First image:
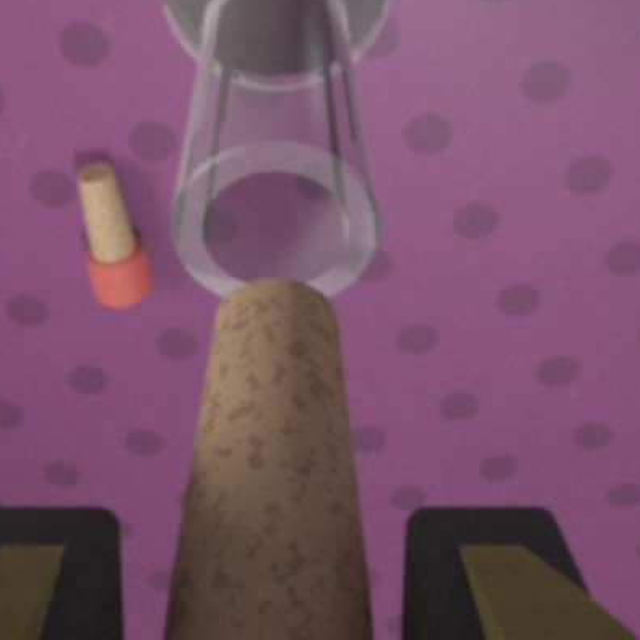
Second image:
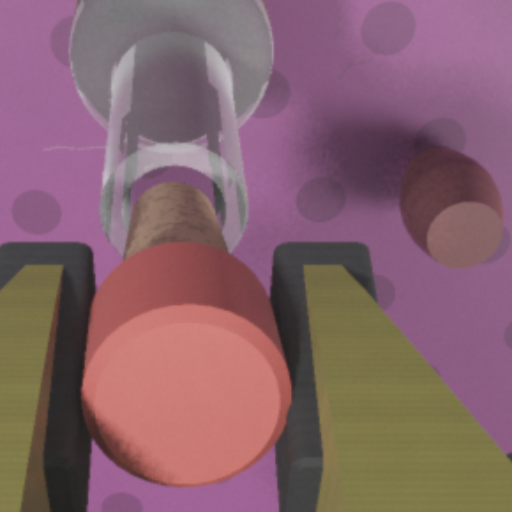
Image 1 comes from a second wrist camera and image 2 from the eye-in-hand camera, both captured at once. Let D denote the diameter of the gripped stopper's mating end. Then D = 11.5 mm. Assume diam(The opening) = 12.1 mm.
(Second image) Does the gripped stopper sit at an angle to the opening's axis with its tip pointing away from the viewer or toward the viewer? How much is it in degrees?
7 degrees away
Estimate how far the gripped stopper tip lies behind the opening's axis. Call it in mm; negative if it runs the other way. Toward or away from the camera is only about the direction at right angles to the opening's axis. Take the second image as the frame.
-2.6
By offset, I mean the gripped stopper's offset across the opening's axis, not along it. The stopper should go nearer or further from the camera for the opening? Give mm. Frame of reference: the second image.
Further, 2.6 mm.
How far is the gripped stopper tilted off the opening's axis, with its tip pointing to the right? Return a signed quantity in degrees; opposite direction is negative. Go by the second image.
-1
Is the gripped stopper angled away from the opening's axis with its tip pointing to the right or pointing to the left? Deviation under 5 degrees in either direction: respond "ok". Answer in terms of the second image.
ok
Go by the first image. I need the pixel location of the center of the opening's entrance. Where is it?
(275, 232)
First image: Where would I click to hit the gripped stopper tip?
(276, 320)
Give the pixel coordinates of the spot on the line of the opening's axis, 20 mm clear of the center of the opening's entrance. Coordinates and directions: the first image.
(274, 435)
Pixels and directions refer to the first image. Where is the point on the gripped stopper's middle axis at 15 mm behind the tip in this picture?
(271, 515)
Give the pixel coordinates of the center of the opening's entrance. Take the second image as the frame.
(174, 213)
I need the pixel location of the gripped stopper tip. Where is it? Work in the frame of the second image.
(173, 222)
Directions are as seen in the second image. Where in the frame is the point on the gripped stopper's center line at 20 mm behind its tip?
(179, 298)
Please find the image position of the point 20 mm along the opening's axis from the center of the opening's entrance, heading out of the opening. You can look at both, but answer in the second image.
(175, 304)
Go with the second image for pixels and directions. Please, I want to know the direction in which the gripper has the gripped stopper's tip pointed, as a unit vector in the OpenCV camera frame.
[-0.04, -0.44, 0.90]
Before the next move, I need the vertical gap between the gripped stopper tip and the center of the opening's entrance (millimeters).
7.3
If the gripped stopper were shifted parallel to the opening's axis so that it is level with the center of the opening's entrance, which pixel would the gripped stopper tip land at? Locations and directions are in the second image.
(172, 192)
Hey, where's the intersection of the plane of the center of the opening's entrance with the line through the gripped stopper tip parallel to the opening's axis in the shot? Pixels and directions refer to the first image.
(276, 257)
